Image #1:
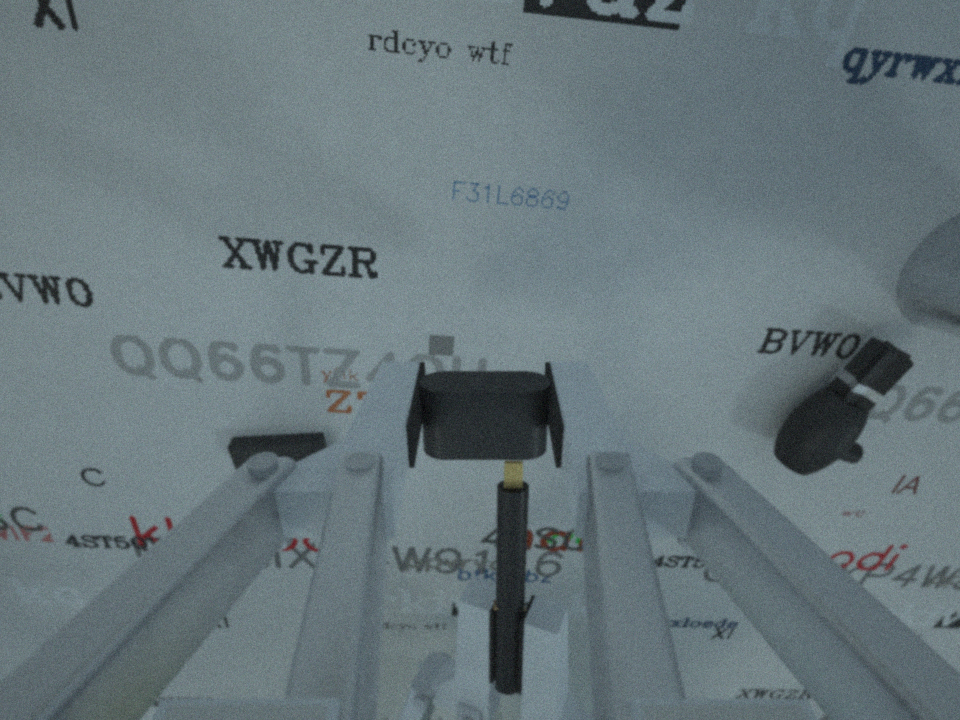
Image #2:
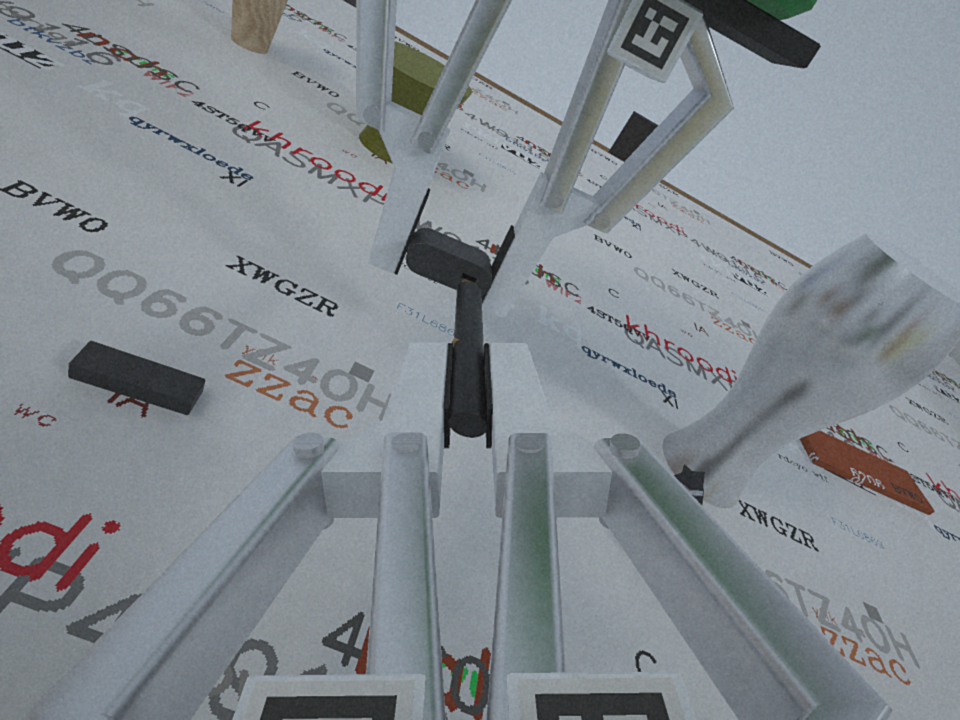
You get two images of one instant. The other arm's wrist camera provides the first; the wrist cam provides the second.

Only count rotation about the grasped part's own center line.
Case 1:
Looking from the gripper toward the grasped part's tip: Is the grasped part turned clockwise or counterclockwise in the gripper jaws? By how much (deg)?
Clockwise, 23.0°
